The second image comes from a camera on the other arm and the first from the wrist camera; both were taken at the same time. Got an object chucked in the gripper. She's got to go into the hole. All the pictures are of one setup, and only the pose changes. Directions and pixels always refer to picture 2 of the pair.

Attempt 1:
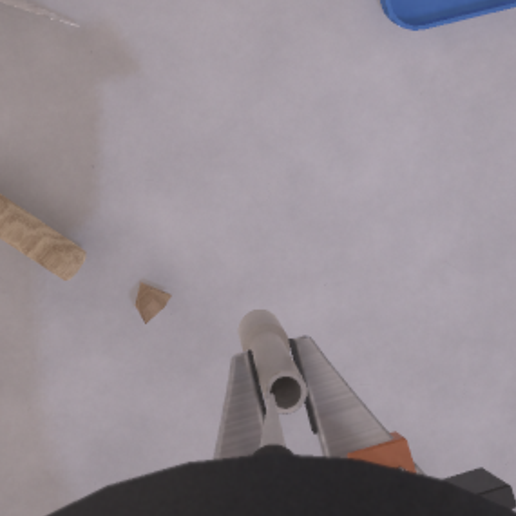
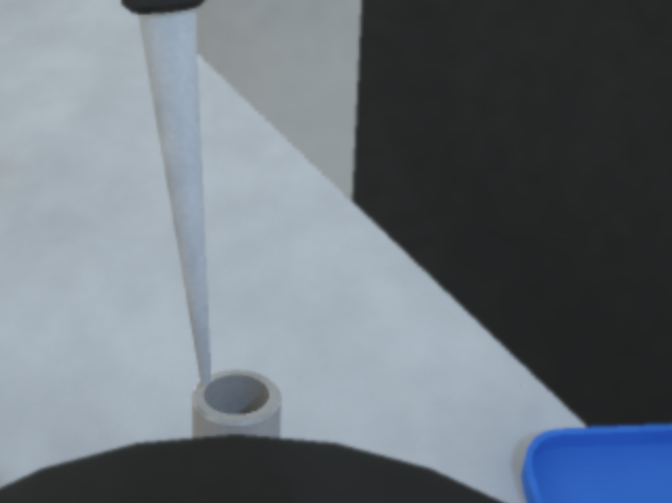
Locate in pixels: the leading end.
(206, 381)

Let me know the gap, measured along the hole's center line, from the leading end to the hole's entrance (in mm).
1.4

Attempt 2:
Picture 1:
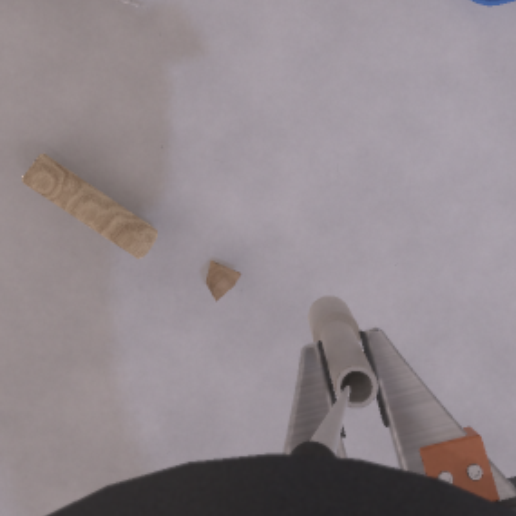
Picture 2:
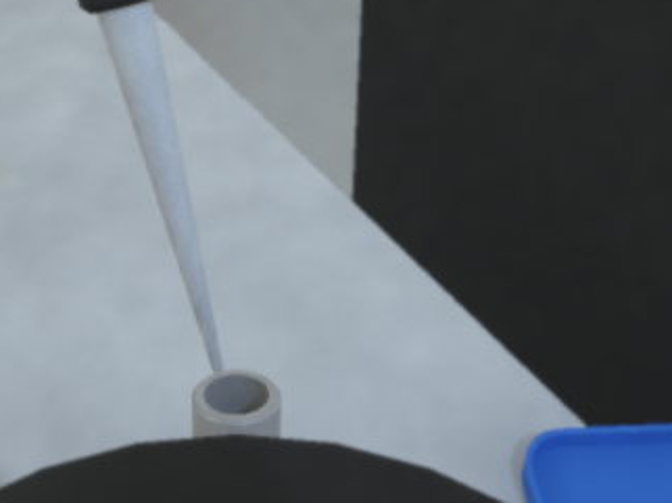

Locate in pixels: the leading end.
(218, 370)

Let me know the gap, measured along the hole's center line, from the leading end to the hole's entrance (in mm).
2.6

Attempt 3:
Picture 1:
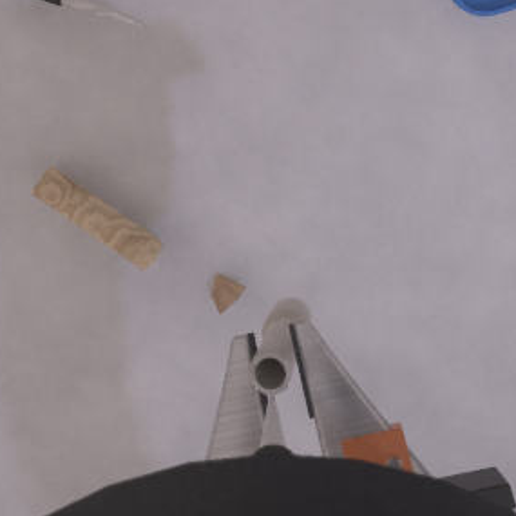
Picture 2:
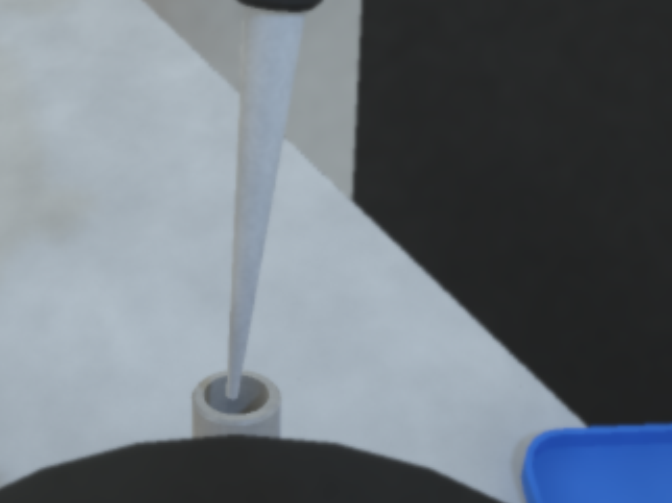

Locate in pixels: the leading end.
(232, 395)

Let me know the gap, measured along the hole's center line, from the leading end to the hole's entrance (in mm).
3.1

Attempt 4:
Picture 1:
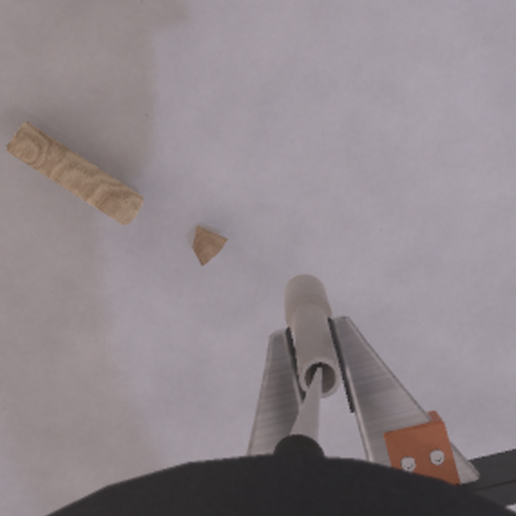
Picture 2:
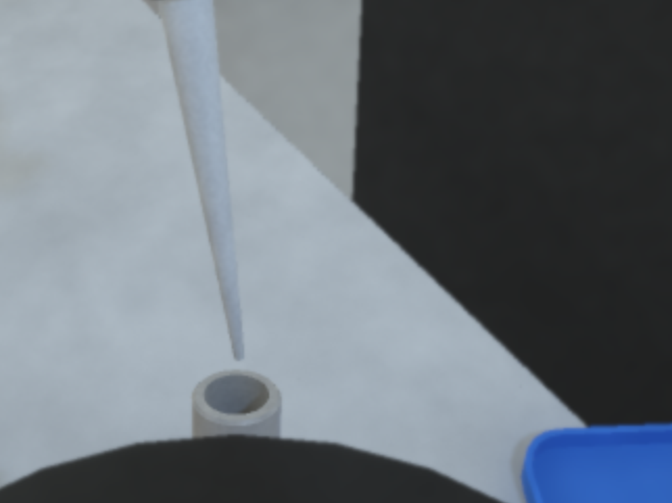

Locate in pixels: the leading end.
(239, 357)

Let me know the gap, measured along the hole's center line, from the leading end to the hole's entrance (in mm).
2.9
